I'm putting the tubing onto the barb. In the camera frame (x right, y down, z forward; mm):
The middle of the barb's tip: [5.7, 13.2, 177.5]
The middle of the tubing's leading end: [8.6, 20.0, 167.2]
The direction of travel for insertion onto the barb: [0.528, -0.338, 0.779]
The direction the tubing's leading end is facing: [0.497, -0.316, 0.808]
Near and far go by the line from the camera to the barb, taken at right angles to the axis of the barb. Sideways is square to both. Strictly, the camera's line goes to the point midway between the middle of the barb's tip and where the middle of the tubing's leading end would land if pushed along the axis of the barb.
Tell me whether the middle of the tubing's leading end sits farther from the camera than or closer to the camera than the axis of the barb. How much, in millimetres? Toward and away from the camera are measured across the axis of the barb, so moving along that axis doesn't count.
closer, 4 mm

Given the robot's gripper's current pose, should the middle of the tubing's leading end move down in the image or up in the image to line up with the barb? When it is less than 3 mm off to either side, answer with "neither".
up

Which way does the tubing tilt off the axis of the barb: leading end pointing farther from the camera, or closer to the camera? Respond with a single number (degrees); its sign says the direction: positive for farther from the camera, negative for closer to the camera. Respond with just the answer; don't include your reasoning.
3
